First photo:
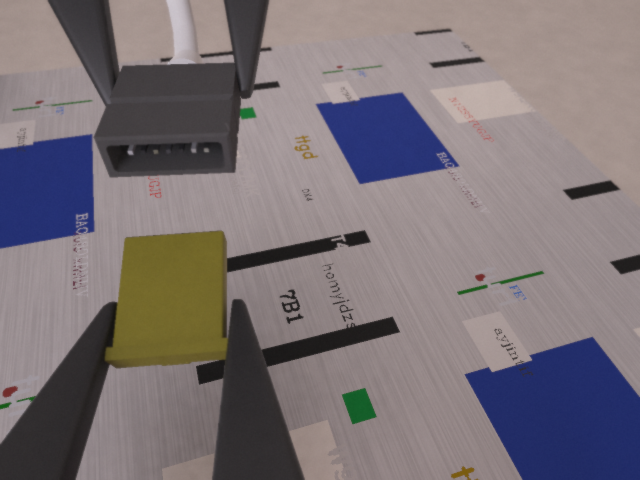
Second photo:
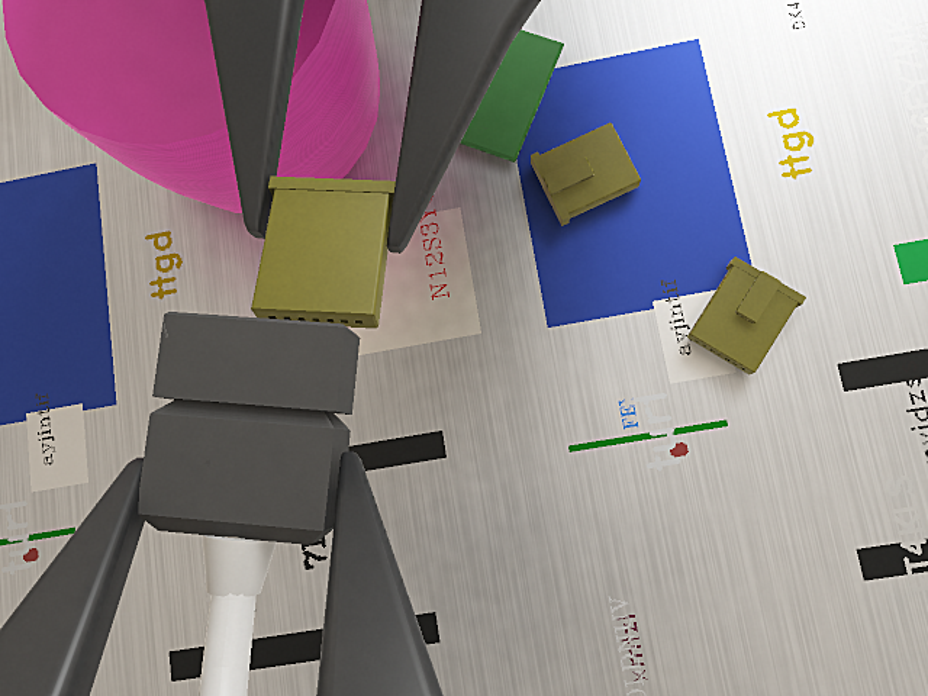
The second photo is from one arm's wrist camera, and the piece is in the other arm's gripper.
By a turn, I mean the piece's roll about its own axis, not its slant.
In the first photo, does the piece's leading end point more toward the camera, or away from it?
Away
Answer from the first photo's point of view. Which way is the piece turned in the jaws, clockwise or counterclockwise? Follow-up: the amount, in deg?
Clockwise, 1 deg
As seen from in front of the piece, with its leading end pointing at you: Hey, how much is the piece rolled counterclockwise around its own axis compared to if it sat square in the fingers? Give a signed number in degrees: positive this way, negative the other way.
1
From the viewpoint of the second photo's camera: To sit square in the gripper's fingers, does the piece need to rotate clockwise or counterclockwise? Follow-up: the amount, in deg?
Clockwise, 1 deg
